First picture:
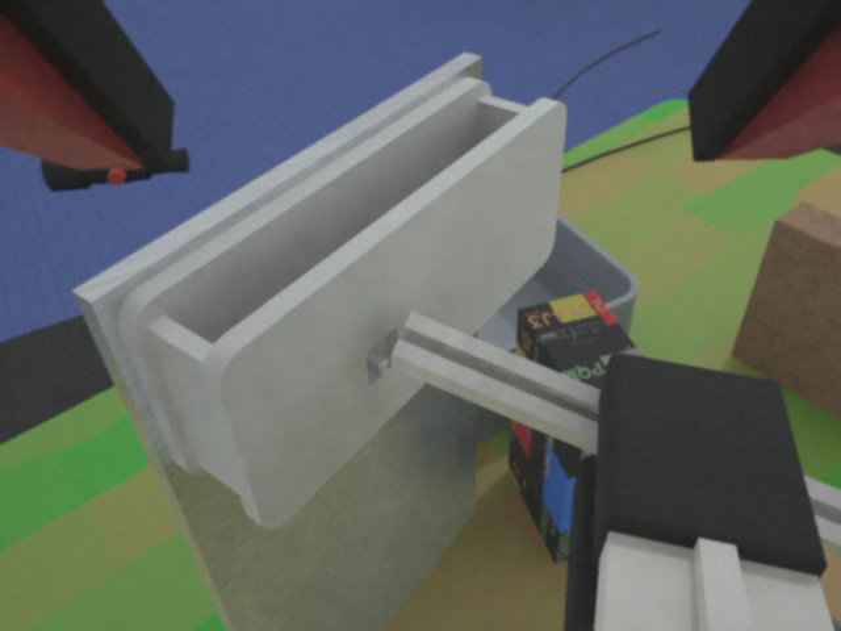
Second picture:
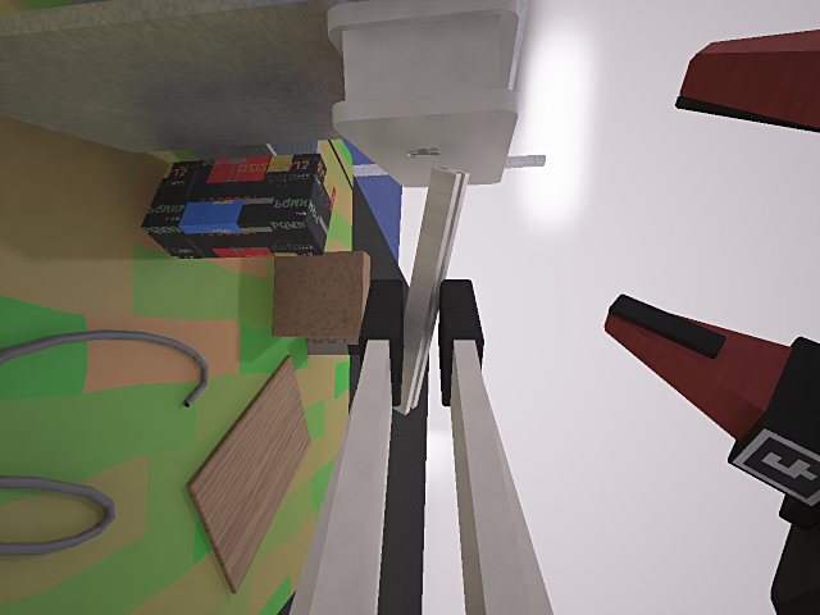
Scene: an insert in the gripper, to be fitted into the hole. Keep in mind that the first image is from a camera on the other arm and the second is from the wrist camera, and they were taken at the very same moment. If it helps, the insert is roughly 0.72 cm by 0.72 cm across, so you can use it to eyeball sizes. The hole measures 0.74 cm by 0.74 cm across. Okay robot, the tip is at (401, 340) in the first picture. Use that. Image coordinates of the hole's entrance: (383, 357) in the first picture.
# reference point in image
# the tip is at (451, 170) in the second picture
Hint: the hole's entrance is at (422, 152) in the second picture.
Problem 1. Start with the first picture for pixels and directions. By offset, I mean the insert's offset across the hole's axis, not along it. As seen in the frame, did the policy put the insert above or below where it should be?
Above

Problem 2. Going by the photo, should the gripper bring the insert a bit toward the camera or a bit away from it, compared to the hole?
A bit away from the camera, 6.4 mm.

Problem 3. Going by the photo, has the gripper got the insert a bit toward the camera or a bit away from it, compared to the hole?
A bit toward the camera, 6.4 mm.

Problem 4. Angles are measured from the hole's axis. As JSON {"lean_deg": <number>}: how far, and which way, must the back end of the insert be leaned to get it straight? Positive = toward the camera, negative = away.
{"lean_deg": 21.5}

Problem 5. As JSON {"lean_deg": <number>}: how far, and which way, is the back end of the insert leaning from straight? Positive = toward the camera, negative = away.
{"lean_deg": -21.5}

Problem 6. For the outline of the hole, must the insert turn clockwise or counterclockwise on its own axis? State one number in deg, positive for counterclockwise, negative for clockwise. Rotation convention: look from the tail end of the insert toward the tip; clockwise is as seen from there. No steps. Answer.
-23.4

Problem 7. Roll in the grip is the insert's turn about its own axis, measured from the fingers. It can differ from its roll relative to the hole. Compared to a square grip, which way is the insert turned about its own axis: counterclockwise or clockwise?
counterclockwise
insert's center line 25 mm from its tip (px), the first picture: (557, 405)
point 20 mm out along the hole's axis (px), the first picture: (487, 412)
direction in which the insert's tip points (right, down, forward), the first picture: [-0.92, -0.38, 0.11]
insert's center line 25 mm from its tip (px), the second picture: (432, 261)
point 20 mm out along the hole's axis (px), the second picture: (424, 231)
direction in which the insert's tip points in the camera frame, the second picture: [0.18, -0.87, -0.45]
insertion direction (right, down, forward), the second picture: [-0.03, -0.99, -0.15]
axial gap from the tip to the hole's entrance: 5.0 mm
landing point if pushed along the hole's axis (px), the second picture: (450, 150)
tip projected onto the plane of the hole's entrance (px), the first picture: (376, 327)
